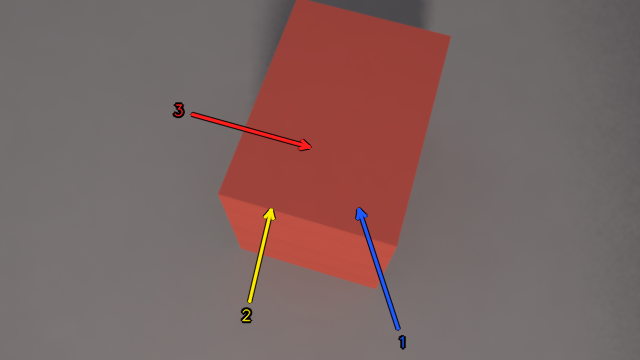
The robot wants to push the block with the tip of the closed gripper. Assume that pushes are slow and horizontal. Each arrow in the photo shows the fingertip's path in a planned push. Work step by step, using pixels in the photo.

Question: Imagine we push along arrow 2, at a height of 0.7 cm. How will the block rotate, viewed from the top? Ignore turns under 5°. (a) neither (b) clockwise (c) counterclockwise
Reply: Center of mass: (338, 150)
Path: (249, 301) to (271, 210)
Looking along the push, its line passes 2.0 cm left of the center of mass.
Pushing on the left turns it clockwise.
Answer: b
